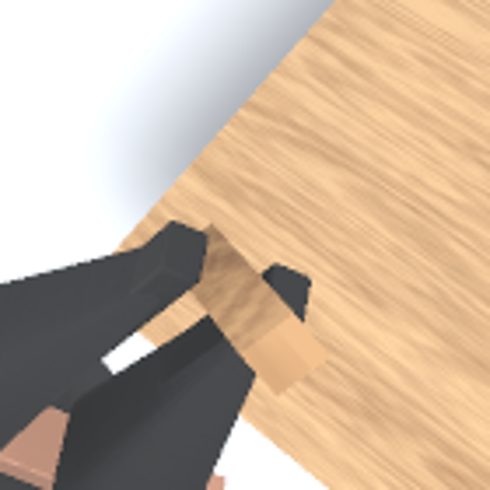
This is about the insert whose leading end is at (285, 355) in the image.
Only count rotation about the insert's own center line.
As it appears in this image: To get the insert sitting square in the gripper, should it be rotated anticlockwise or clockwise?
Anticlockwise

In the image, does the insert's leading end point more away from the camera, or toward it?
Toward

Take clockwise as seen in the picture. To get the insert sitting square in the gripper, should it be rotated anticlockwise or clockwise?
Anticlockwise
